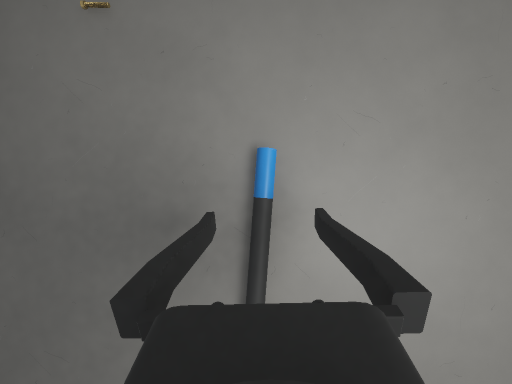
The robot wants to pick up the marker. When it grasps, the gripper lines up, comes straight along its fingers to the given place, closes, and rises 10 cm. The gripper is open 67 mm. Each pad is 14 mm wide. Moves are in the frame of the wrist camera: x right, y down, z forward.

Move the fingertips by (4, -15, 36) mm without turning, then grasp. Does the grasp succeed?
Yes.
